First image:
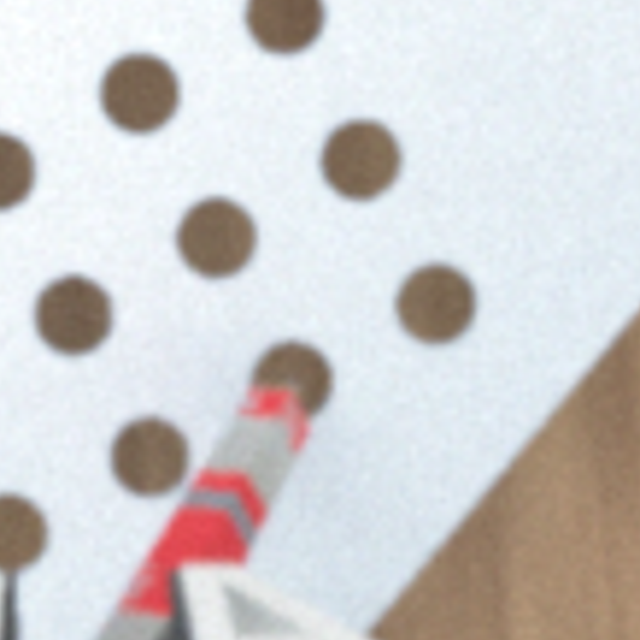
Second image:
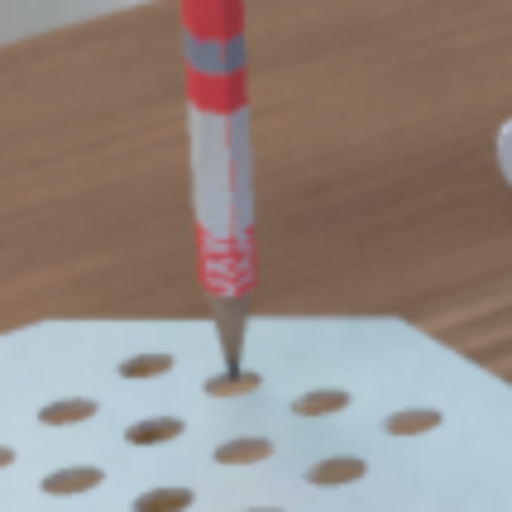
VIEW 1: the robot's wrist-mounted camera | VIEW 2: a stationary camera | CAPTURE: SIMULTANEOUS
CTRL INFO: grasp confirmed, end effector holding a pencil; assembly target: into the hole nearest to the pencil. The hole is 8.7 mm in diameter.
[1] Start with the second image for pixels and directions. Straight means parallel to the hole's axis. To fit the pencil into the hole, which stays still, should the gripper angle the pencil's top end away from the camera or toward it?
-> Angle the top end 11 degrees away from the camera.

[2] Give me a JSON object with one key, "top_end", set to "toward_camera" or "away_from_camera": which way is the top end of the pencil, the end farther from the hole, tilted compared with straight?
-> {"top_end": "toward_camera"}

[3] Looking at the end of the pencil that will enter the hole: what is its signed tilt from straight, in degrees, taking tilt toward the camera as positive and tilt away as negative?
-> -11°

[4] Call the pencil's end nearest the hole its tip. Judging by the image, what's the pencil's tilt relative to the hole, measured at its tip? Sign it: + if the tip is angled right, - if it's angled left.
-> -9°
